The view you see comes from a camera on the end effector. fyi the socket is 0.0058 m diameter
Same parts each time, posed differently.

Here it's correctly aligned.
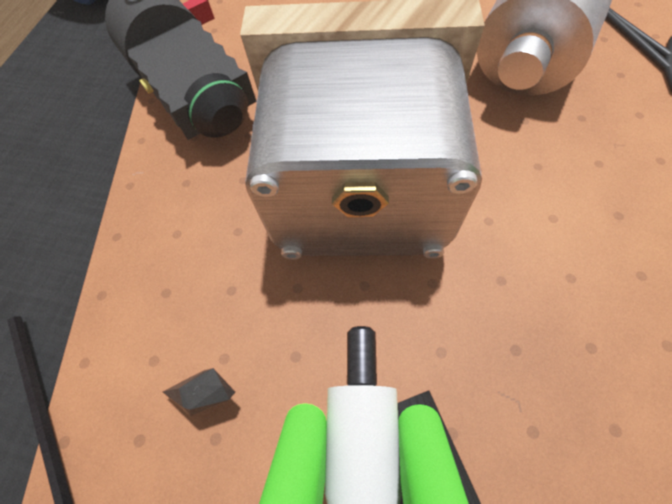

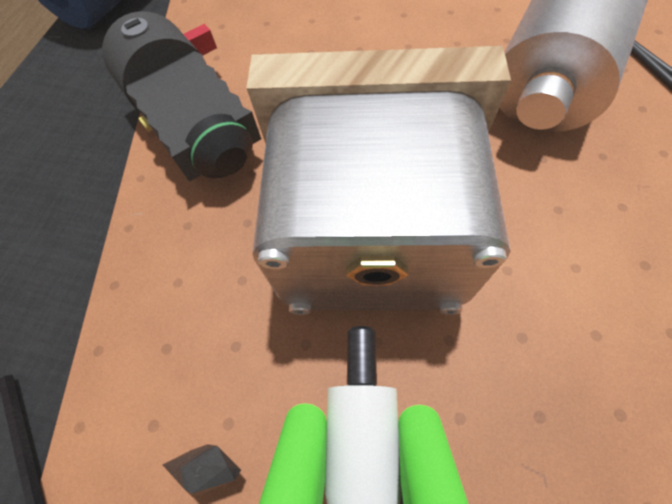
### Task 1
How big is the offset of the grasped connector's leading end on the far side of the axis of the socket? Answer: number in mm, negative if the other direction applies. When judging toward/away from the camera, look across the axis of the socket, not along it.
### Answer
-0.8
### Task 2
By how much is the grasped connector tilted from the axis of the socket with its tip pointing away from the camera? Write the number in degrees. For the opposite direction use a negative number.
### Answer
0
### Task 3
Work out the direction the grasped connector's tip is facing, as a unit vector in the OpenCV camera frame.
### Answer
[0.01, -0.91, 0.42]

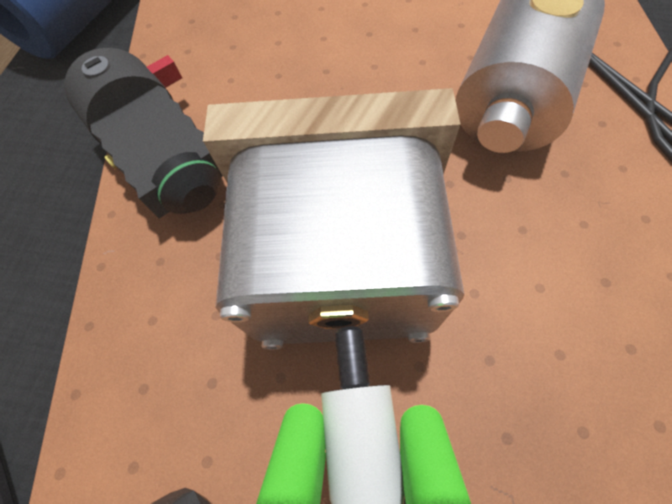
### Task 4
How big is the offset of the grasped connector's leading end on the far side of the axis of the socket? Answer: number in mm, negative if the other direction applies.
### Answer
-7.6
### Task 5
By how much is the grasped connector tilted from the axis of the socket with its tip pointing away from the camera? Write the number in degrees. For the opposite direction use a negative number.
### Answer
-1
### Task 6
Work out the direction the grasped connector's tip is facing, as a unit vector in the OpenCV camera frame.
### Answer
[-0.11, -0.92, 0.38]

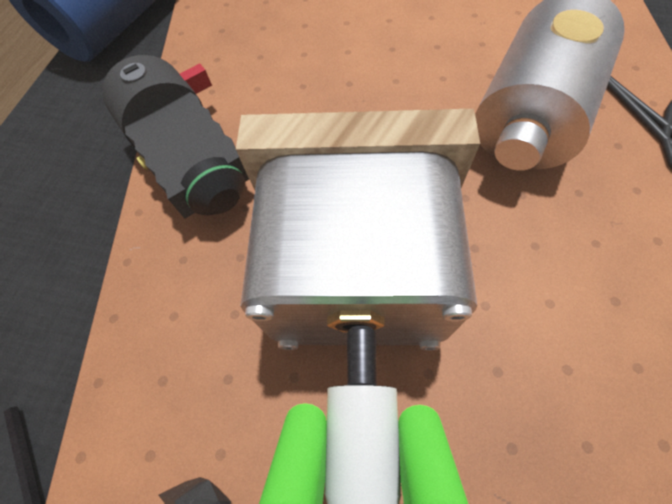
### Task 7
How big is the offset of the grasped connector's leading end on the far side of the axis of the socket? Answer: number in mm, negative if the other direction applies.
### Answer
-11.3
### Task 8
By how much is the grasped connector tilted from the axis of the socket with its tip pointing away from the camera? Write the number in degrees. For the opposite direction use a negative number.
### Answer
0
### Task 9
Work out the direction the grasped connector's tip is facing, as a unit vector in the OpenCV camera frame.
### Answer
[0.01, -0.91, 0.42]

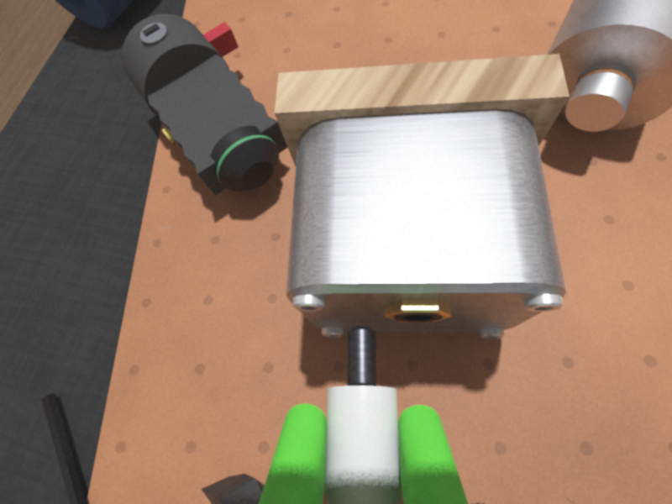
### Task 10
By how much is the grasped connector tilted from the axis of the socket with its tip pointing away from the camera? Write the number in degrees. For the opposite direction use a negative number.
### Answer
+4
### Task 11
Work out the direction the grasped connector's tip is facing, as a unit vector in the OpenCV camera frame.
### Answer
[0.01, -0.91, 0.42]

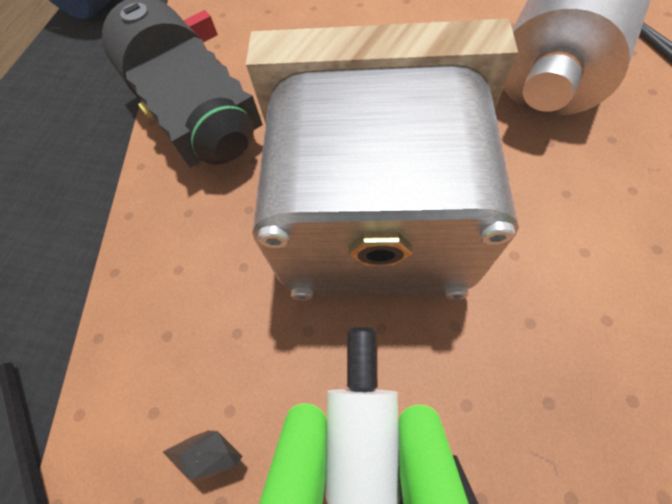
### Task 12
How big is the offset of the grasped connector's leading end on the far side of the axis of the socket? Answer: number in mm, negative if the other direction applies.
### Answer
+0.3
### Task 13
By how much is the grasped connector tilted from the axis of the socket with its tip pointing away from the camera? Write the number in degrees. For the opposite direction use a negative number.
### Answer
-9
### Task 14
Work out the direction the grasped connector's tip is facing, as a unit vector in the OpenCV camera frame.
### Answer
[0.01, -0.96, 0.28]

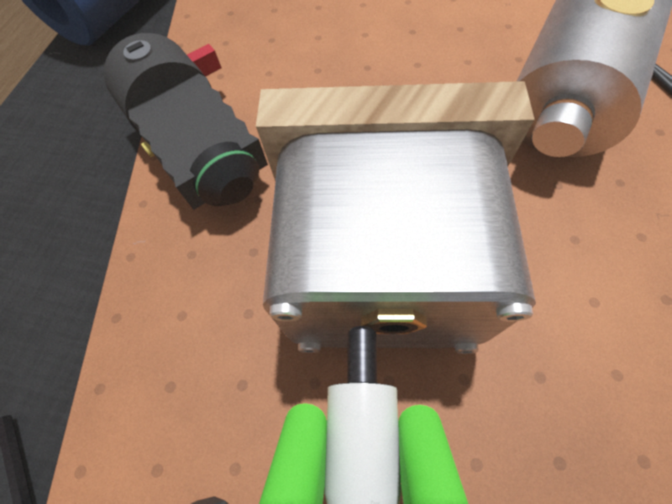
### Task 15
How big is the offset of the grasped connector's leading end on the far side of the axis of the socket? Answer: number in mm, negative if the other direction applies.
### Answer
-0.7
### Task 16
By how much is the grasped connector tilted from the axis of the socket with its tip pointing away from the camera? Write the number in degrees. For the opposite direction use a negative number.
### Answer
+3
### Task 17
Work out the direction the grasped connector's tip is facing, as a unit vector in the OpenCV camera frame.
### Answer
[0.02, -0.89, 0.46]

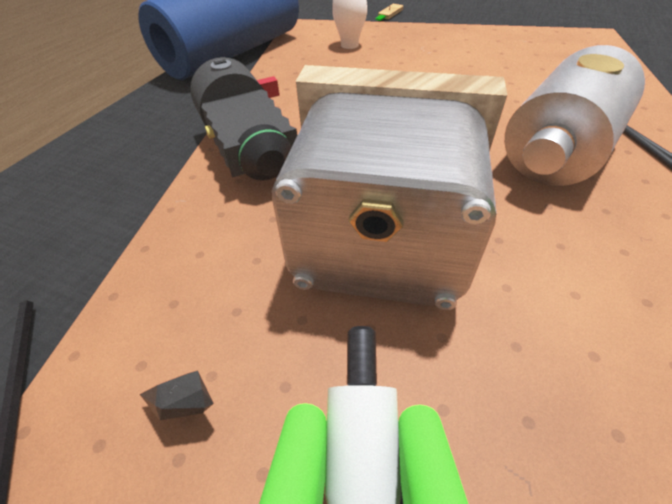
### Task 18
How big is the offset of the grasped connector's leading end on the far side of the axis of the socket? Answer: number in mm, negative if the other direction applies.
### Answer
+2.8
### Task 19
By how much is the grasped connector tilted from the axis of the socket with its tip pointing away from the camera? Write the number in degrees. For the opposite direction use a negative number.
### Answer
-16
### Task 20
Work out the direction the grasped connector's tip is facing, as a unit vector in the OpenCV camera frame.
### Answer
[0.01, -0.91, 0.42]
